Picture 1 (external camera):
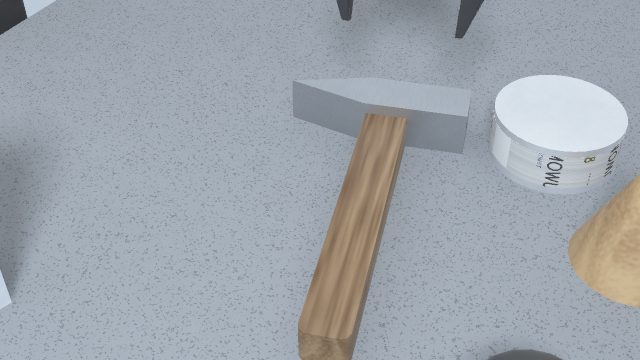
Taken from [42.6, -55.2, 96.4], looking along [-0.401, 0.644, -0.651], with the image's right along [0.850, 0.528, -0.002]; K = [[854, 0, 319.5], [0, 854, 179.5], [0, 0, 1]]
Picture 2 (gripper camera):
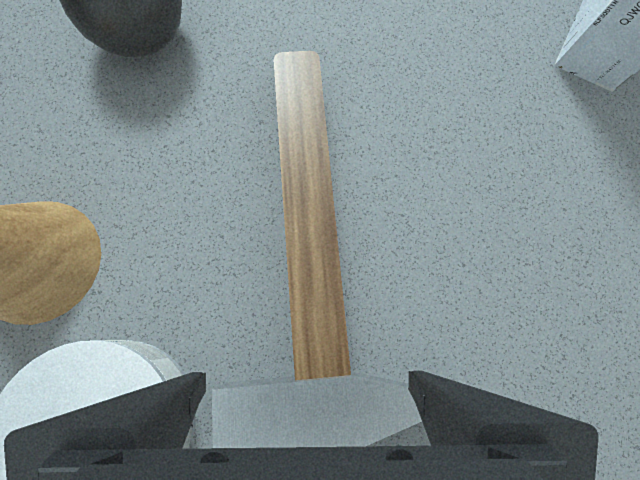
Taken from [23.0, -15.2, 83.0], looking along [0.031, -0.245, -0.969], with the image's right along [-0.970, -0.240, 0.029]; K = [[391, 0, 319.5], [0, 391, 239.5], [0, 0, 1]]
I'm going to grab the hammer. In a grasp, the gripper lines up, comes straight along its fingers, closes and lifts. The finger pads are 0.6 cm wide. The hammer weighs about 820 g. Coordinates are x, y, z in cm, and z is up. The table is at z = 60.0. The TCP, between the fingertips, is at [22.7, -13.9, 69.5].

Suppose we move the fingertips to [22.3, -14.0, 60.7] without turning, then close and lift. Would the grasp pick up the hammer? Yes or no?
No
